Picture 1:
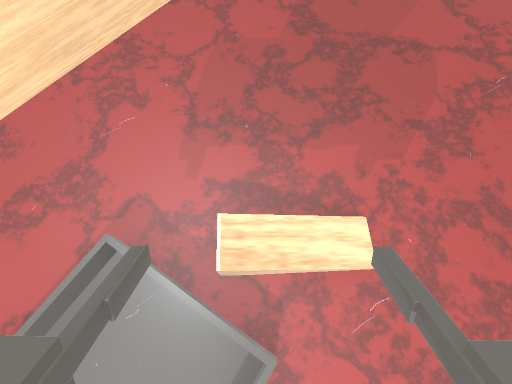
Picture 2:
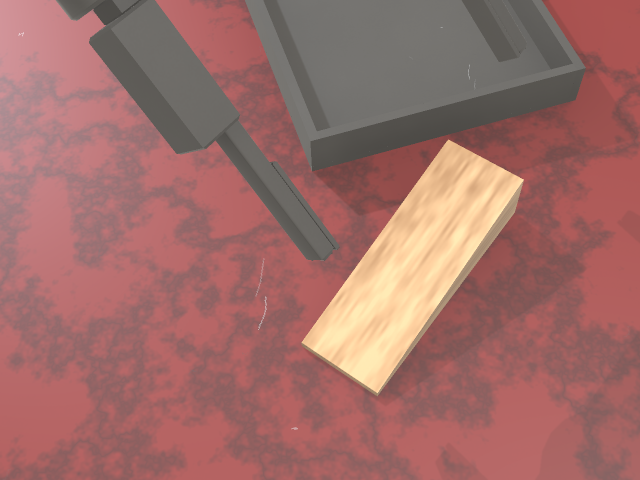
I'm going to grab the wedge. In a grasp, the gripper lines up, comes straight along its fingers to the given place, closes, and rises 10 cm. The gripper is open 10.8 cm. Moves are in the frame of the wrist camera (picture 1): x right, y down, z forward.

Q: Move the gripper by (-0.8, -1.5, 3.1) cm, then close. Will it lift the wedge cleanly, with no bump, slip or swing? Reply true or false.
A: false

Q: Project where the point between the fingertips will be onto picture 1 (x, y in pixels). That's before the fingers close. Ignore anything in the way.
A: (247, 217)

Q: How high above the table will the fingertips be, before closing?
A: 2.3 cm

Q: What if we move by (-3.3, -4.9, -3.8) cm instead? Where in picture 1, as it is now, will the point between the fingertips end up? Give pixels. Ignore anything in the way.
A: (166, 138)

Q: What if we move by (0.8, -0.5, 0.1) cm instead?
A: (276, 244)
